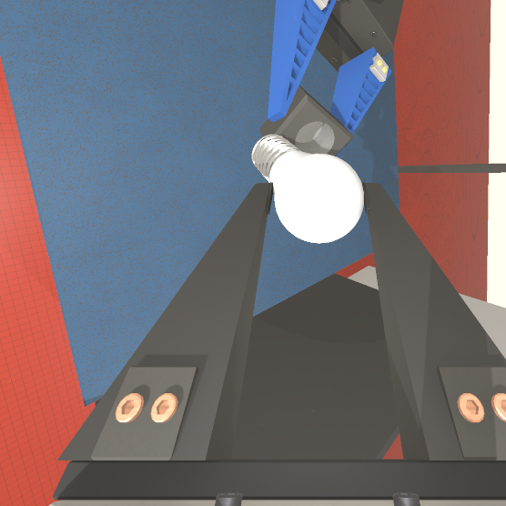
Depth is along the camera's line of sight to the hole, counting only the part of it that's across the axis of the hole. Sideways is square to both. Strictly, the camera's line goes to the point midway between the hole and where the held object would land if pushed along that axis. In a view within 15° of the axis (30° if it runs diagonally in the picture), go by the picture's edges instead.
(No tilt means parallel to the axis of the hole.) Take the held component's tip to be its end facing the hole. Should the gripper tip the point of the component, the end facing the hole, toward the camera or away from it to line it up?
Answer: Away from it
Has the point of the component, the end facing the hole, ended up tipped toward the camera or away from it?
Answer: Toward the camera
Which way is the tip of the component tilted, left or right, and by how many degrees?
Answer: Left, 16.1 degrees
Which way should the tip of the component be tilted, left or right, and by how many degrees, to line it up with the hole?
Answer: Right, 16.1 degrees
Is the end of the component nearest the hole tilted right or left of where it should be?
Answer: left
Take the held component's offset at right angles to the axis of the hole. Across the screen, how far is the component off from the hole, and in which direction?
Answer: 29.2 mm to the left
